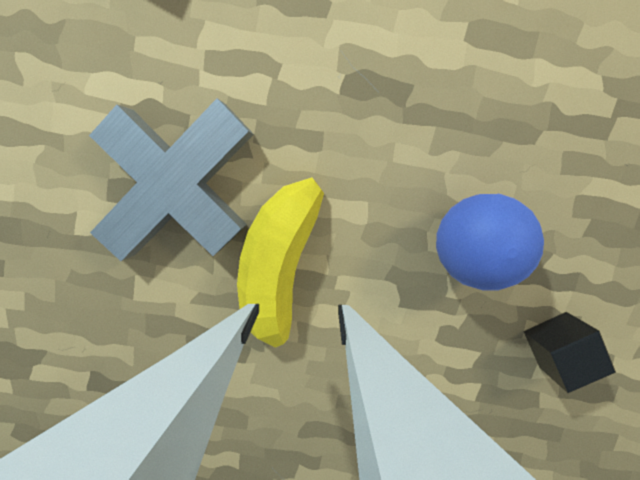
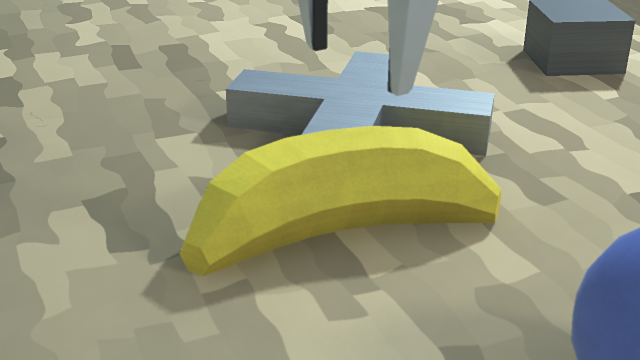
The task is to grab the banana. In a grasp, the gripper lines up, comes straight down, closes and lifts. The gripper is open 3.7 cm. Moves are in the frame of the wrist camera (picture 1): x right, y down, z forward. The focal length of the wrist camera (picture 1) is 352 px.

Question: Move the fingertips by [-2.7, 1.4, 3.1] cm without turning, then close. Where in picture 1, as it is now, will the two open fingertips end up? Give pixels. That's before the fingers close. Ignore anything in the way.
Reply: [220, 322] and [286, 322]

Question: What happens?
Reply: The fingers miss it, and close on air.

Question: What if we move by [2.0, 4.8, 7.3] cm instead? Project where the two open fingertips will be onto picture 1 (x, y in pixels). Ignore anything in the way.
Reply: [307, 357] and [361, 357]

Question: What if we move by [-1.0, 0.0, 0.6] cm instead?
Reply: [241, 305] and [317, 306]

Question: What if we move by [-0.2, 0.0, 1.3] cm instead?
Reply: [260, 302] and [333, 303]

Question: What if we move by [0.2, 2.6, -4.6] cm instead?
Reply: [240, 410] and [349, 411]

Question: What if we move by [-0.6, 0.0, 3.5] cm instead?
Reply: [259, 295] and [324, 296]

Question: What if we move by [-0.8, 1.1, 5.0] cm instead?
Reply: [259, 310] and [320, 310]

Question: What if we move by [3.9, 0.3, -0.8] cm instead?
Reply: [342, 318] and [425, 319]
